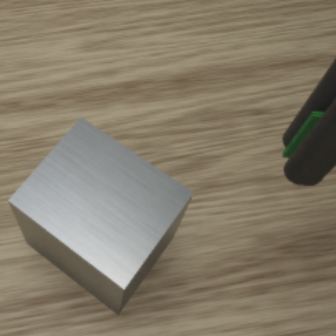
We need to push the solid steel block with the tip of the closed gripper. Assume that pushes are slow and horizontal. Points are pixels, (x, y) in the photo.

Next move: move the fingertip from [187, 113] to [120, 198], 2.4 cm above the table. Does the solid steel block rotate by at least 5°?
No
